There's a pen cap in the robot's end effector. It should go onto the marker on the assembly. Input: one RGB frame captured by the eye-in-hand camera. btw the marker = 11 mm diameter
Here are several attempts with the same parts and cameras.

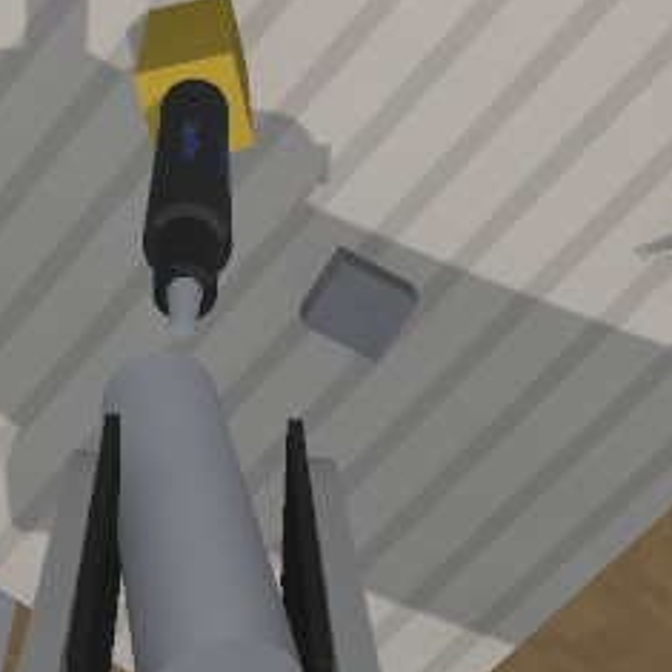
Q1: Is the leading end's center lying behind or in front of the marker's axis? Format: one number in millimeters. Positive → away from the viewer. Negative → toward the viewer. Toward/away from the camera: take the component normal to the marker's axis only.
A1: 2.9
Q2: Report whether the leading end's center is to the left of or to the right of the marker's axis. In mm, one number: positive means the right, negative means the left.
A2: -2.5

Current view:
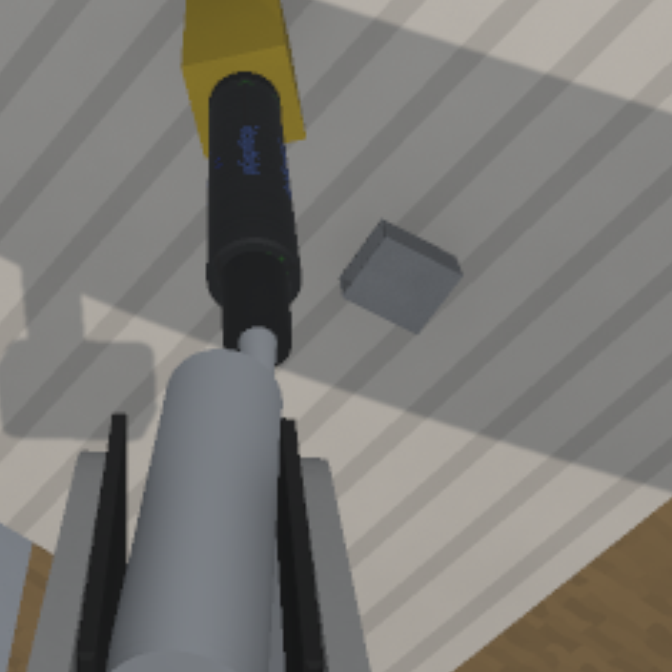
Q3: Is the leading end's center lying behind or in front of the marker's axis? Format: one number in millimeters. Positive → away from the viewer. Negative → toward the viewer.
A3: -1.4
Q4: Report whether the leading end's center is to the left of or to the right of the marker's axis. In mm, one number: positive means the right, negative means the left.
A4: -4.9

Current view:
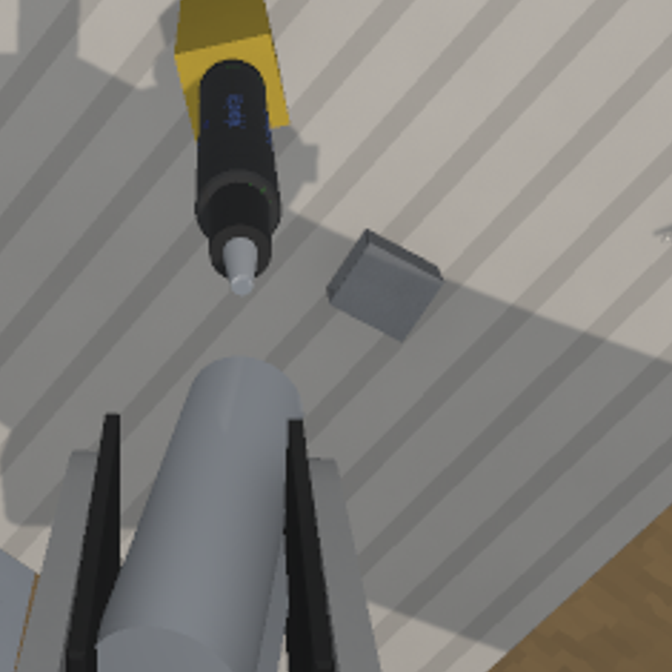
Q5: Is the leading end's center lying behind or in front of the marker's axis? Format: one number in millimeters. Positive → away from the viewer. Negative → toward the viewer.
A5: 6.1

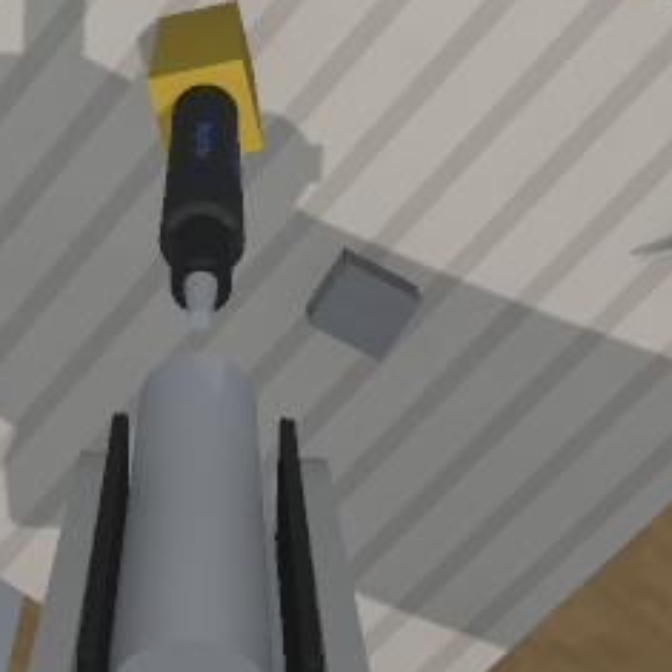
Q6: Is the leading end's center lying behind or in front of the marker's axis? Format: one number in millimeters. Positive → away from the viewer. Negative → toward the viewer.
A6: 0.0
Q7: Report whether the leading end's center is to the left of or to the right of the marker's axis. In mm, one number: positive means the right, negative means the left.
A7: 0.0

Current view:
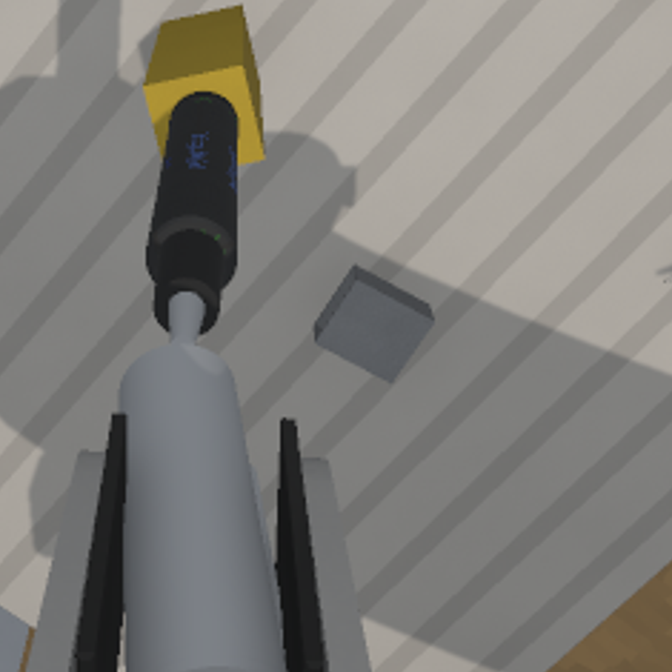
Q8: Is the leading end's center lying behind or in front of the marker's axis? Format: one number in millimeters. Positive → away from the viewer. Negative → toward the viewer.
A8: 1.5
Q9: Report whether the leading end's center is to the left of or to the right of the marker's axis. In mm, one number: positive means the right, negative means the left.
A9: -0.2

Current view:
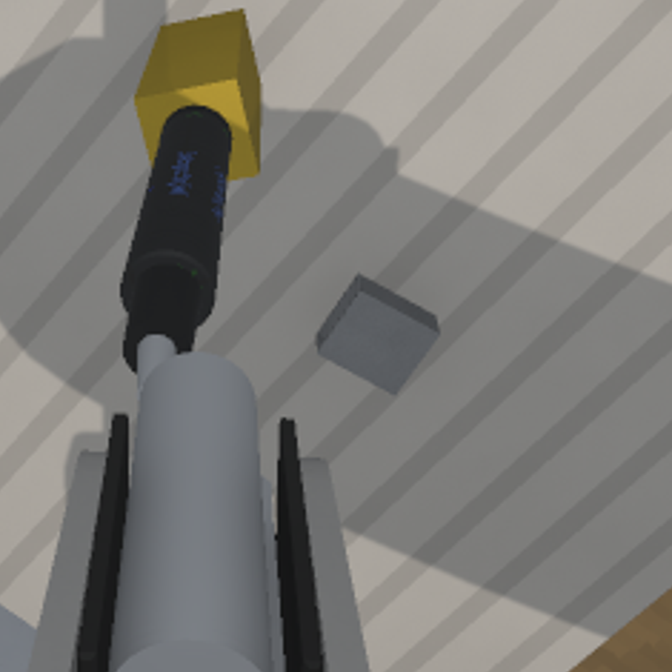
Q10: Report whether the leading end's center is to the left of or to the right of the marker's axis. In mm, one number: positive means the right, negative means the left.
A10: 6.6

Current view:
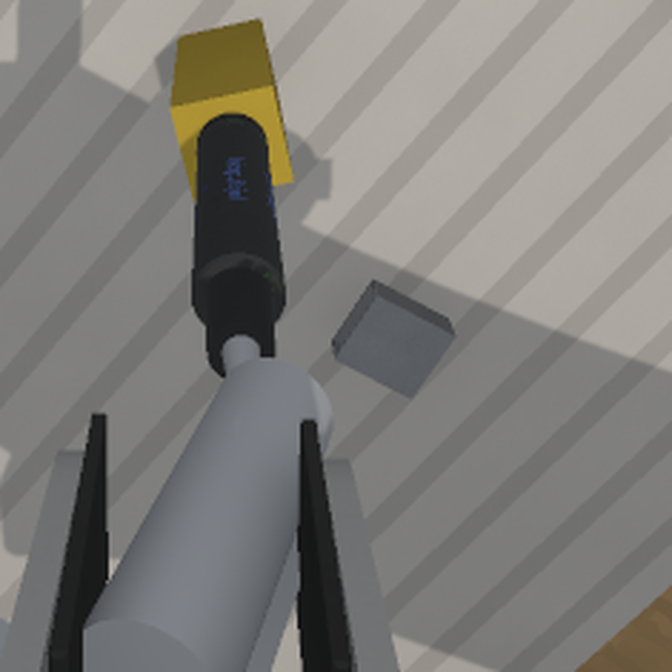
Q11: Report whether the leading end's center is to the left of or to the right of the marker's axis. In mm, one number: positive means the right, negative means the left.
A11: 4.2

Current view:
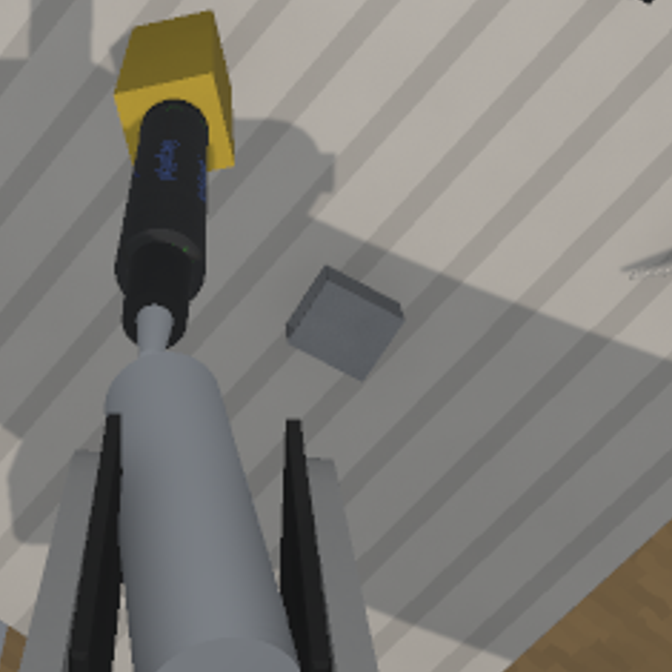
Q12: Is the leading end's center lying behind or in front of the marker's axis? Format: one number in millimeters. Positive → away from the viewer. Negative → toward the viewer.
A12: -0.3
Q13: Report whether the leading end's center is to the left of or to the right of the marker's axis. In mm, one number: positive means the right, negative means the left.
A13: 2.2
